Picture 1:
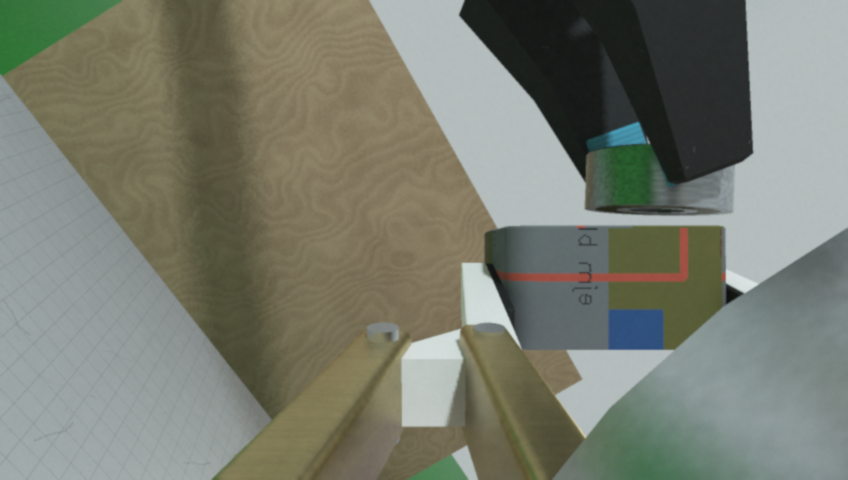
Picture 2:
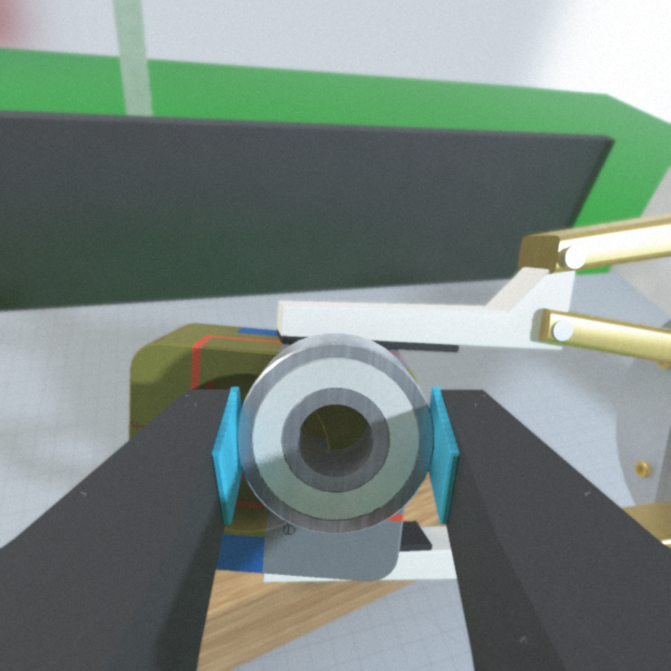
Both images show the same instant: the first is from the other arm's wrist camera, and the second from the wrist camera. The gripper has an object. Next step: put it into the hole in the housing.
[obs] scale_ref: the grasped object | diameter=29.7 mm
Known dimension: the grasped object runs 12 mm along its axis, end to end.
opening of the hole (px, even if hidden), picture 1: (591,230)
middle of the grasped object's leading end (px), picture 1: (656,210)
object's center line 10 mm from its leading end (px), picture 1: (658,163)
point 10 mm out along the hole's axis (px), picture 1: (591,187)
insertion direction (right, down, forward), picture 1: [0.00, 1.00, -0.01]
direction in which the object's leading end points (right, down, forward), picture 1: [-0.05, 1.00, -0.02]
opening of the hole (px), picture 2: (245,455)
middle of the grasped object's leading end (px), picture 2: (335,418)
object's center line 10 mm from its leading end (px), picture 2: (335,437)
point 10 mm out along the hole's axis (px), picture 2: (234,480)
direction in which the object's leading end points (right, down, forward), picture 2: [-0.01, -0.12, 0.99]
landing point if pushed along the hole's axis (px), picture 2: (335,411)
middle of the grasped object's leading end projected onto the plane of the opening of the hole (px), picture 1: (656,228)
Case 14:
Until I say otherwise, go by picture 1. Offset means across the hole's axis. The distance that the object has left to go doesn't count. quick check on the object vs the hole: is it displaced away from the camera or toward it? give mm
toward the camera, 12 mm
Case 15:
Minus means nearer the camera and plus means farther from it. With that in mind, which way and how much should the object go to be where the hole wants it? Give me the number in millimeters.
+12 mm
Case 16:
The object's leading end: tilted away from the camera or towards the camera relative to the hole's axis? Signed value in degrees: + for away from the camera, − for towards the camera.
-1
